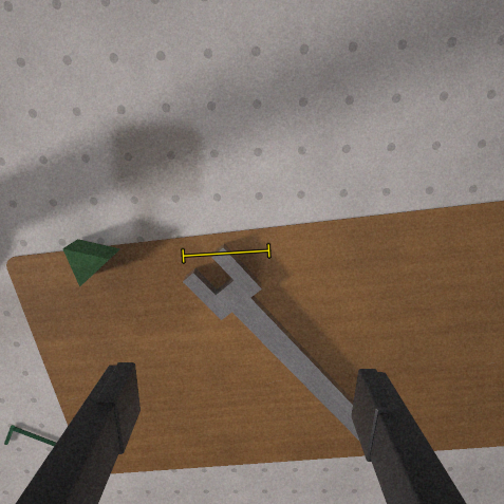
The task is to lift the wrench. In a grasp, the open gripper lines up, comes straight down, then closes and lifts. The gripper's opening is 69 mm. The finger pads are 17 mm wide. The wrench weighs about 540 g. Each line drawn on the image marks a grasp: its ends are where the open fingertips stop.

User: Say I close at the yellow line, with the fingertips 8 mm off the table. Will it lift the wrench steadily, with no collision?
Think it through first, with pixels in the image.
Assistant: Open fingertips: (183, 255) and (268, 250)
Way in: clear.
The fingers overlap it by 4 mm from their tips.
Width at the pads: 20 mm
Once gripped, the pads press on it about 15° from head-on.
Weight: about 540 g
Center of mass: (288, 350), 107 mm horizontally from the middle of where it's gripped
That's more twist than the pads can resist.
Answer: No
